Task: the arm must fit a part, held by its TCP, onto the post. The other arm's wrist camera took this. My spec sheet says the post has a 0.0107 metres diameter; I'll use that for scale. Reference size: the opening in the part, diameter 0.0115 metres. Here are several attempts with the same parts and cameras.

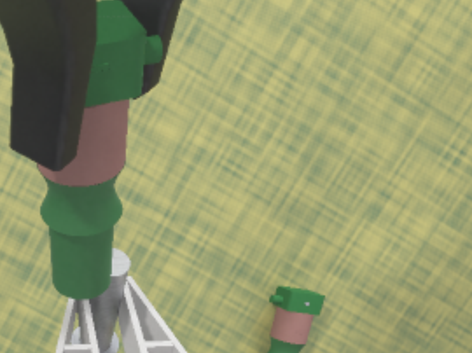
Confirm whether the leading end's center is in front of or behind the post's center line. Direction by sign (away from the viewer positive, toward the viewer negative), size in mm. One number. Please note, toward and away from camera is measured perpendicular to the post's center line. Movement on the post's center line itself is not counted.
-10.3

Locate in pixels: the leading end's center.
[81, 278]

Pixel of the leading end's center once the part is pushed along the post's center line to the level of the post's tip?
[80, 285]

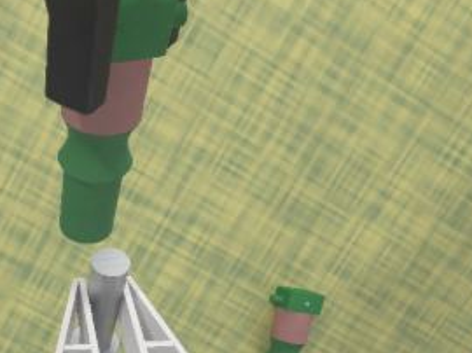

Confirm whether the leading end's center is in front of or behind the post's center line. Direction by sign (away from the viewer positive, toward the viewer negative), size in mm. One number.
10.6

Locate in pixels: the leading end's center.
[85, 225]

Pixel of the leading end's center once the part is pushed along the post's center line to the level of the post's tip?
[85, 230]

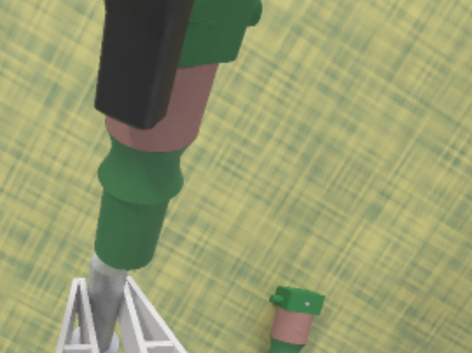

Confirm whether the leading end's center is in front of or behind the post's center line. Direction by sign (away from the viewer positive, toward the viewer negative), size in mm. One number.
-4.2

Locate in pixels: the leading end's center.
[124, 248]

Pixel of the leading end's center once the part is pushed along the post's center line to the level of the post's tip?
[118, 274]

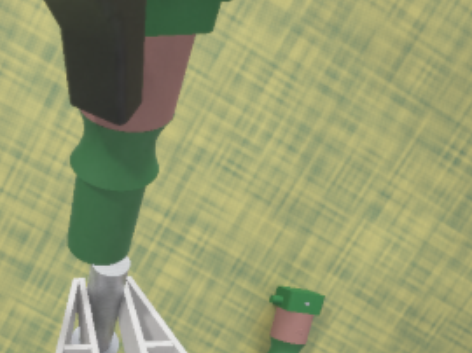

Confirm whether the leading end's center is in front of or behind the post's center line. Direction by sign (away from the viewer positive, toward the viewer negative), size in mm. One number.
-9.5

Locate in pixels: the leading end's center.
[98, 244]

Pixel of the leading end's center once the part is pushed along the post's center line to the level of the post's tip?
[91, 285]

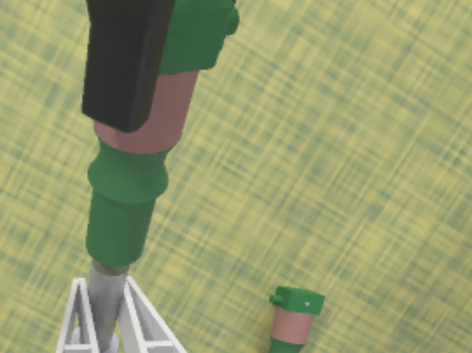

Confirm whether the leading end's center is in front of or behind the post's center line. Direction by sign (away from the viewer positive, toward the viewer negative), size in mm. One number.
0.0

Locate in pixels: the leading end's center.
[113, 245]

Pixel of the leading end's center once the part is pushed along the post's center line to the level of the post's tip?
[110, 261]

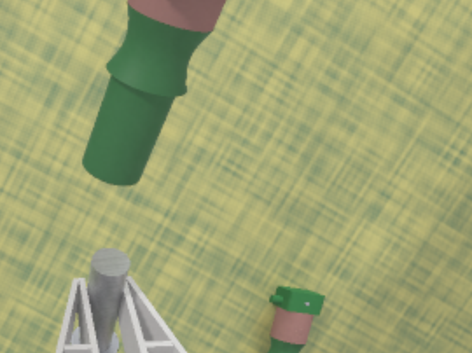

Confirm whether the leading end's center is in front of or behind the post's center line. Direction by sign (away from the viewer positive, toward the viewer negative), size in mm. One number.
8.2

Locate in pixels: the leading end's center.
[110, 170]

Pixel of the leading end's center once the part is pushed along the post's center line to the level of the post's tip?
[99, 238]

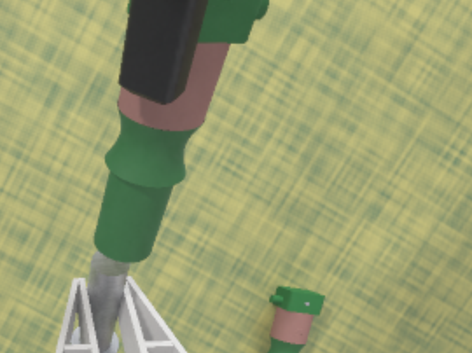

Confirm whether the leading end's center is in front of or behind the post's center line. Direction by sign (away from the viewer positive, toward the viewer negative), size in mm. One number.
-1.6

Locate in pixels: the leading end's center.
[122, 244]

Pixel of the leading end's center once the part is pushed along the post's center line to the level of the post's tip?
[117, 267]

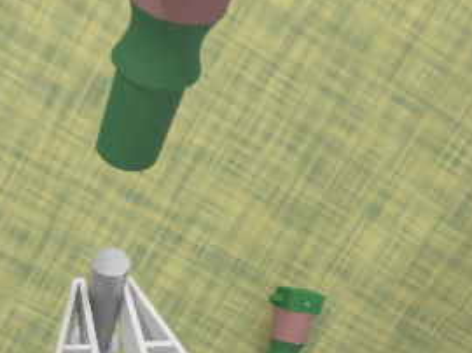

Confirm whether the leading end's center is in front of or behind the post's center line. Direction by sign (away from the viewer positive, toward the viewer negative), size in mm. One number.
8.7

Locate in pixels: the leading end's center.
[126, 150]

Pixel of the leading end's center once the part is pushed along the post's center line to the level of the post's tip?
[110, 238]
